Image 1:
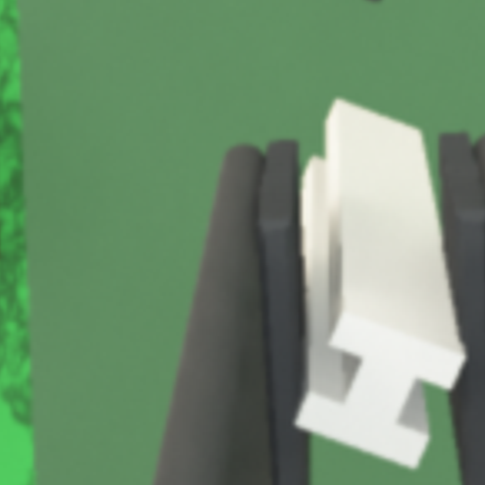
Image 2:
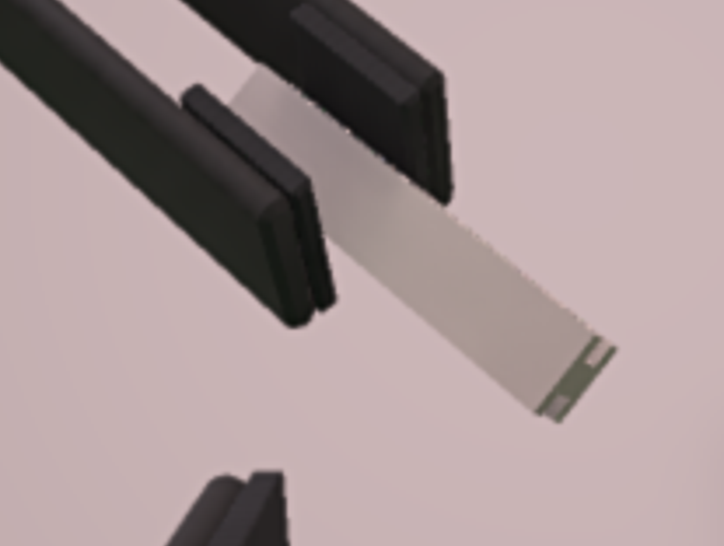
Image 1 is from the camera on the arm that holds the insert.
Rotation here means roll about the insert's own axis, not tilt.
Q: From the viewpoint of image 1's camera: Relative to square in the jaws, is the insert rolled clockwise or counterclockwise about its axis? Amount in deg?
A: clockwise, 24.5°
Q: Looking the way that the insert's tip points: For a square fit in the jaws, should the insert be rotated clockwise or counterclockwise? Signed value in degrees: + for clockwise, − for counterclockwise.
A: -24.5
